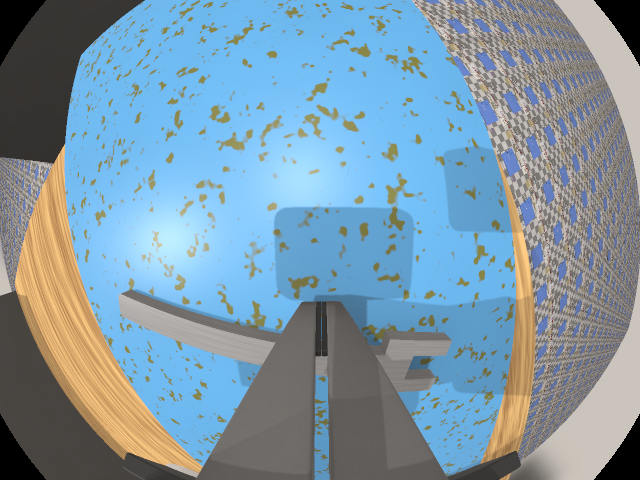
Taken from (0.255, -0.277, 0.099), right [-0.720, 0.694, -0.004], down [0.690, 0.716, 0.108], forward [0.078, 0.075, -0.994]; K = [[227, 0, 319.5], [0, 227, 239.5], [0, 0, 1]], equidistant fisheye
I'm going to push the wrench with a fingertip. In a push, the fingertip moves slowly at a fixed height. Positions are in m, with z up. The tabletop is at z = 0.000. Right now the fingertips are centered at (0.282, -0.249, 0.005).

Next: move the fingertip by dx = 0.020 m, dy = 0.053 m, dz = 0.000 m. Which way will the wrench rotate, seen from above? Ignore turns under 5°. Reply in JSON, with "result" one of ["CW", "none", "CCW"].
{"result": "CW"}

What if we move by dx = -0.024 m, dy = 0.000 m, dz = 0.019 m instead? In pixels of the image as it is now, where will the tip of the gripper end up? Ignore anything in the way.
(370, 280)

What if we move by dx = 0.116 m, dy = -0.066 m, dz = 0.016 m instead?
(111, 342)

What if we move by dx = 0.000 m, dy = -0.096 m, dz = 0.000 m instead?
(183, 156)

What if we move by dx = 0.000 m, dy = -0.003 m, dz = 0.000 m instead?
(317, 299)
